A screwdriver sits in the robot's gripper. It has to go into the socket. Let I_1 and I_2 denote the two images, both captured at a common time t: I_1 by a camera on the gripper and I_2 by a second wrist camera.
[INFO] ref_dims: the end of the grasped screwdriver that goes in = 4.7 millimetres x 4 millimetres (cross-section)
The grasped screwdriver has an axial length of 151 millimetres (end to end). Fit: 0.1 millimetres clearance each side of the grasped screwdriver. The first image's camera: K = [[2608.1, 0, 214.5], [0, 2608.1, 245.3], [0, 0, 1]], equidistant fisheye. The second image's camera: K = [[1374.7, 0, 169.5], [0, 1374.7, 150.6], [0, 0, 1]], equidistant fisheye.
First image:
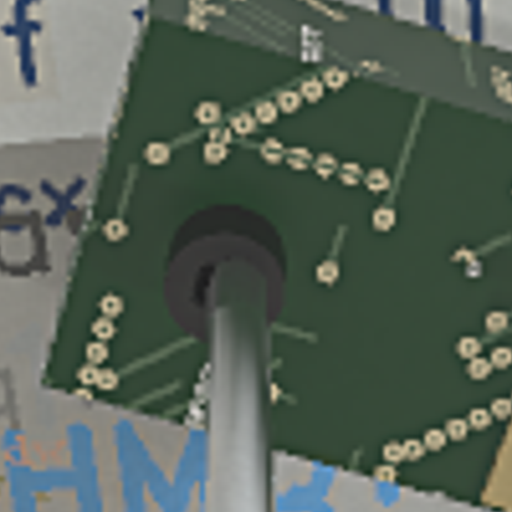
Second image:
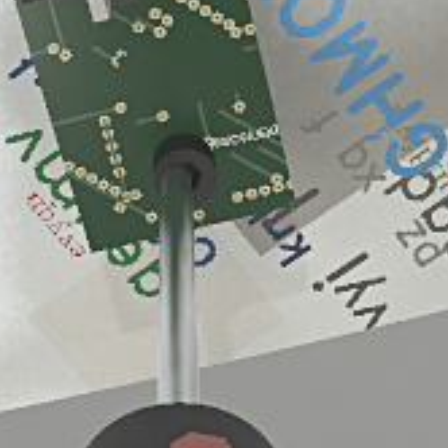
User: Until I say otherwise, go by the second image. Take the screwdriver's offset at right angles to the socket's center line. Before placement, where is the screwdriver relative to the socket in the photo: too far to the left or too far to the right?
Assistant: It's too far to the left.

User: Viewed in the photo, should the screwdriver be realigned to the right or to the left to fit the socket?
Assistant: Right

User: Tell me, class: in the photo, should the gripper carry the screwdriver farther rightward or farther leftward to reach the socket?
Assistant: It should carry it farther rightward.
